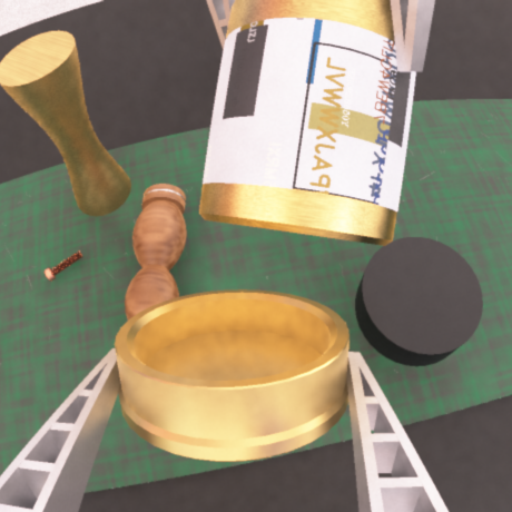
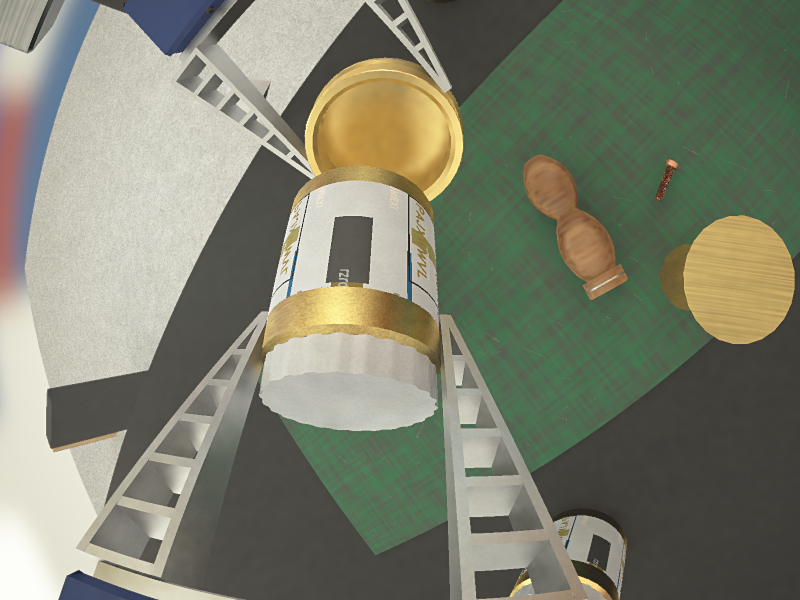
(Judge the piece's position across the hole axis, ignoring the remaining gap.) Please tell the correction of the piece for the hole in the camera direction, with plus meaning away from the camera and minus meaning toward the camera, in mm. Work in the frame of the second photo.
-23.2 mm

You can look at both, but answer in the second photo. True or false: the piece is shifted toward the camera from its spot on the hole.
False

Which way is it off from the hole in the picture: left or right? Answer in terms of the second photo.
Left

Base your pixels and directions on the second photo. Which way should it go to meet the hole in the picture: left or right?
Right

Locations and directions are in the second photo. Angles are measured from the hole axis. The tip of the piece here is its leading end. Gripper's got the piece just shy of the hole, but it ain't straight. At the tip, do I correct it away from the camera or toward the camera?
Away

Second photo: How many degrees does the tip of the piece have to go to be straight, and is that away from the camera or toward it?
13°, away from the camera

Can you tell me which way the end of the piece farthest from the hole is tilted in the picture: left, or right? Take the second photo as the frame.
Right

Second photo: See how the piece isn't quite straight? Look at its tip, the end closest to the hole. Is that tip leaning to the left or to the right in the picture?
Left

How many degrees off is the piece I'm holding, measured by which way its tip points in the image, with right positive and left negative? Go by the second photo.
-4°
